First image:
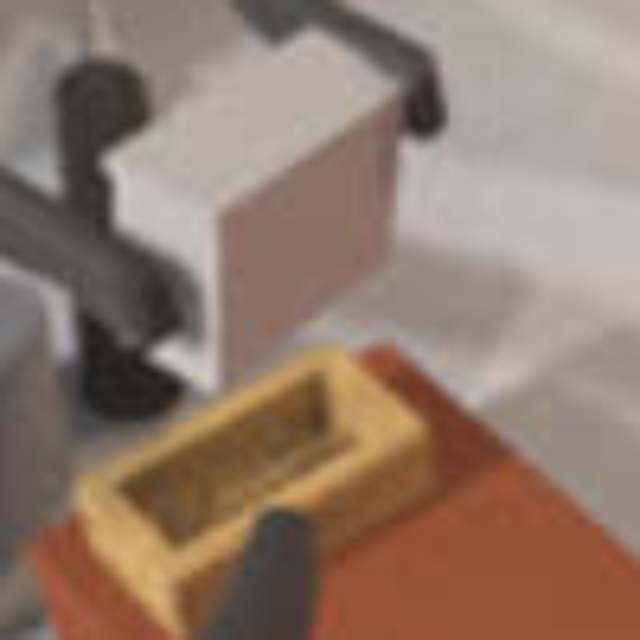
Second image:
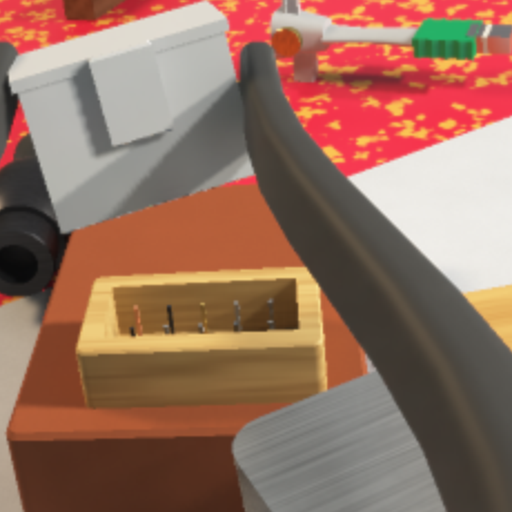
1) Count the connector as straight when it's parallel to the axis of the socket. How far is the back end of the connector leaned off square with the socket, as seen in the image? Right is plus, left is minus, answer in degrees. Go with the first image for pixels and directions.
9°

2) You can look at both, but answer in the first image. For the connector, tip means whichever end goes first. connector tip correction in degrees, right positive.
9

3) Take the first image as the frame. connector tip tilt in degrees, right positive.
-9

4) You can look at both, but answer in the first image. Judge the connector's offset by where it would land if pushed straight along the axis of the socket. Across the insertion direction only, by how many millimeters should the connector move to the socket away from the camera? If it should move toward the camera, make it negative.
-2 mm

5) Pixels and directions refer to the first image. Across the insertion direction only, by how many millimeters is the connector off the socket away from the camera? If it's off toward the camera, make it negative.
+2 mm

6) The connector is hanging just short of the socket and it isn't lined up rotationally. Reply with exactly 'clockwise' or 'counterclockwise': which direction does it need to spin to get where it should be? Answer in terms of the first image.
clockwise

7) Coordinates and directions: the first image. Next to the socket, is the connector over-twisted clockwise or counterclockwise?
counterclockwise

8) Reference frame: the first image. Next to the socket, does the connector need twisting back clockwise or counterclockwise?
clockwise

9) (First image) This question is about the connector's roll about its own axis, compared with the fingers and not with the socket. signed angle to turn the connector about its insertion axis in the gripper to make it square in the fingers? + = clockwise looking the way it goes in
+10°

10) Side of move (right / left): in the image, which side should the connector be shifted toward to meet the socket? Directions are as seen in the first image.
Left

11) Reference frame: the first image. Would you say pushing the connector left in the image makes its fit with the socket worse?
No
